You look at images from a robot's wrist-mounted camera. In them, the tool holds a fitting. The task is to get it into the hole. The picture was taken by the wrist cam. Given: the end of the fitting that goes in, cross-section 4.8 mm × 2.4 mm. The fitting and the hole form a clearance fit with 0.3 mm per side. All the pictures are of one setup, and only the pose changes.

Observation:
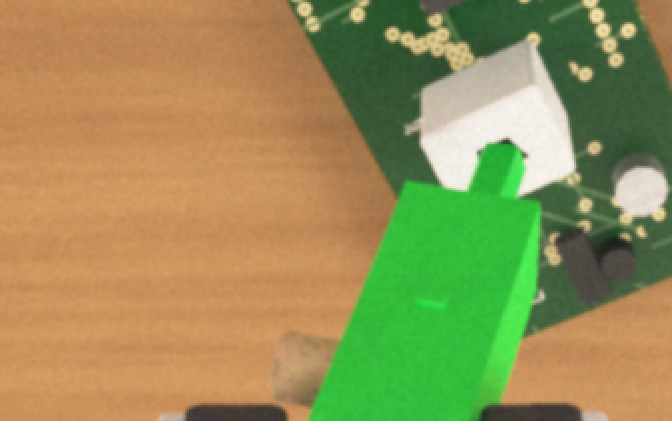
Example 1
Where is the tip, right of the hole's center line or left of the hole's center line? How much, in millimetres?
right, 0.4 mm
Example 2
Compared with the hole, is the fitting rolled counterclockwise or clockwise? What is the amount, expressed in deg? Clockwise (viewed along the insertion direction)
clockwise, 27.5 deg
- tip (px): (502, 153)
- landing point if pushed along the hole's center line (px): (500, 130)

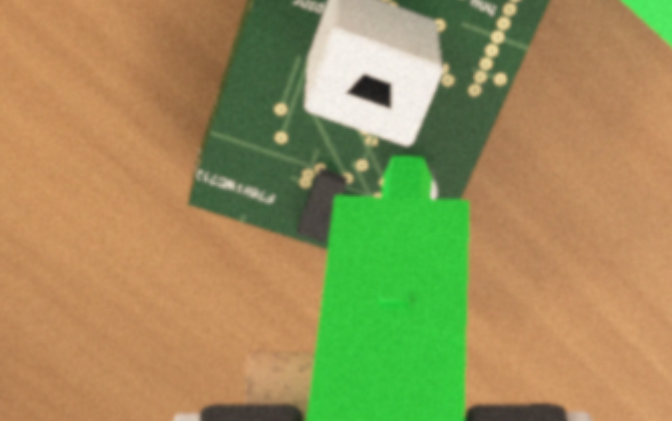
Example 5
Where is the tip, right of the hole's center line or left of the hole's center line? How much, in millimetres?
right, 3.2 mm
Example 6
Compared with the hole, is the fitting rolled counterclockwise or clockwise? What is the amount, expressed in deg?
counterclockwise, 20.6 deg
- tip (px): (407, 166)
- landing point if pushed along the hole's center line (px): (402, 76)

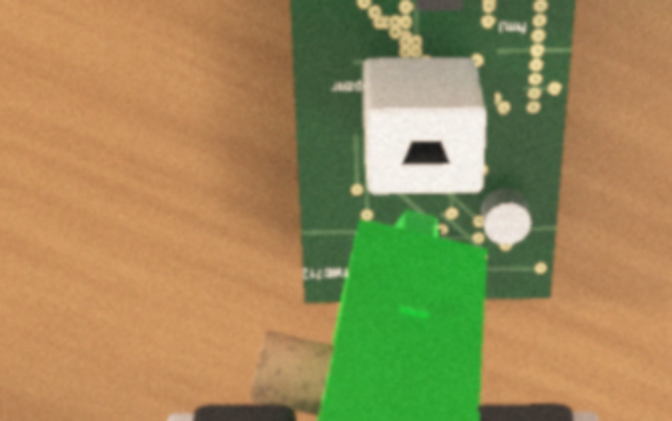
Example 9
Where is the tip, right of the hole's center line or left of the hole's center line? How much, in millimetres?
left, 1.7 mm
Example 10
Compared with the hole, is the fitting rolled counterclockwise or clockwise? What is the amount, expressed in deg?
clockwise, 12.5 deg
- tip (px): (418, 222)
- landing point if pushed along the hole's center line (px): (410, 149)

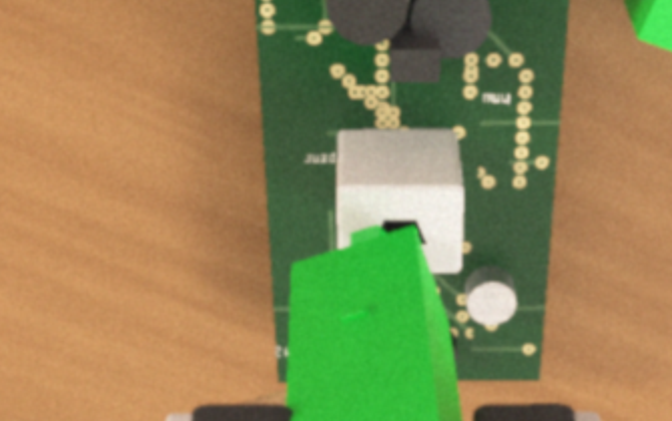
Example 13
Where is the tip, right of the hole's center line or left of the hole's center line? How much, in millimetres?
left, 3.3 mm
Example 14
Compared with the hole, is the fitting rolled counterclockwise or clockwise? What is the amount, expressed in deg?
counterclockwise, 18.1 deg
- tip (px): (367, 238)
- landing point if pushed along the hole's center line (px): (367, 232)

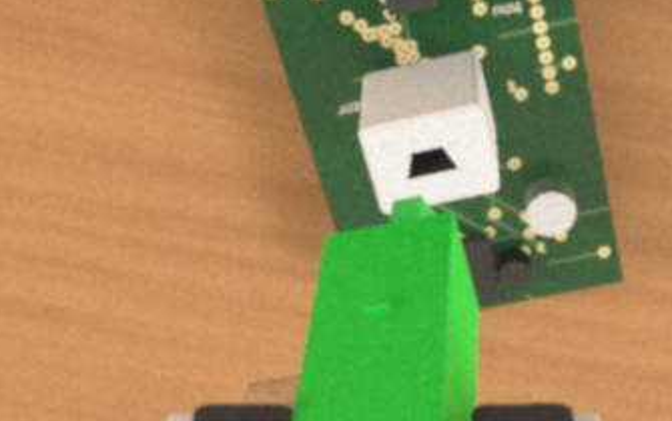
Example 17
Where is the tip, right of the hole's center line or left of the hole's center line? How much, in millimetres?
left, 2.0 mm
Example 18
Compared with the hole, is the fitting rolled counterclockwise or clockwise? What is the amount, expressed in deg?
counterclockwise, 0.3 deg
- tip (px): (409, 207)
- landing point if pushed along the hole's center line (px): (410, 171)

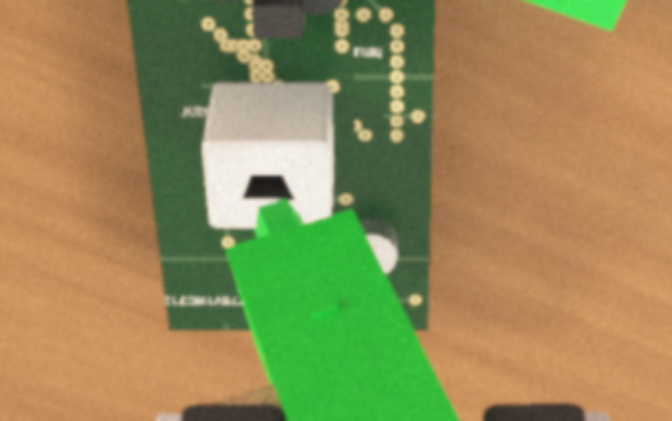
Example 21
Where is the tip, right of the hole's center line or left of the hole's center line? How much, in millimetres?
right, 1.0 mm
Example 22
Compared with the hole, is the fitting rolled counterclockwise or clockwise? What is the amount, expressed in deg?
counterclockwise, 10.5 deg
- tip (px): (274, 212)
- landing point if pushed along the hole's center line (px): (278, 174)

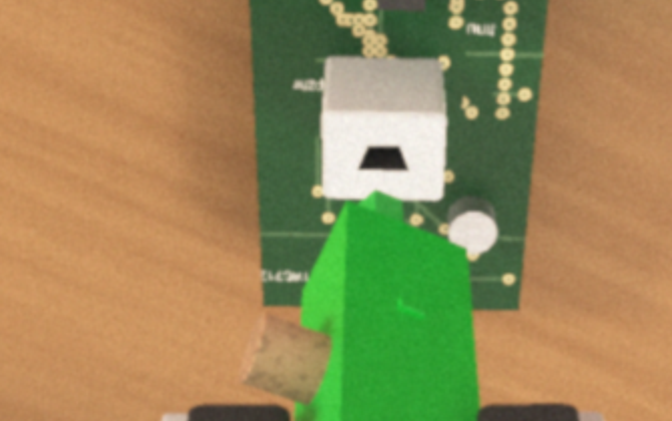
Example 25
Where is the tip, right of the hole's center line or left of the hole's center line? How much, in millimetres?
0.0 mm
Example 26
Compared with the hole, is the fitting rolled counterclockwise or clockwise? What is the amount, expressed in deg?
clockwise, 23.1 deg
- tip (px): (383, 203)
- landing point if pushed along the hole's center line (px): (383, 156)

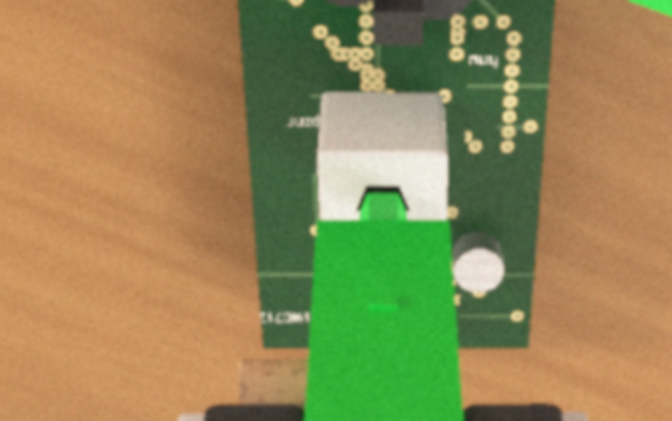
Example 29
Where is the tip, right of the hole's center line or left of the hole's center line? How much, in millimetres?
0.0 mm
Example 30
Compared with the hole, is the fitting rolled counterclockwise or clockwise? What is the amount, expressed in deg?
0.0 deg
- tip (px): (383, 203)
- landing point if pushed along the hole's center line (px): (382, 198)
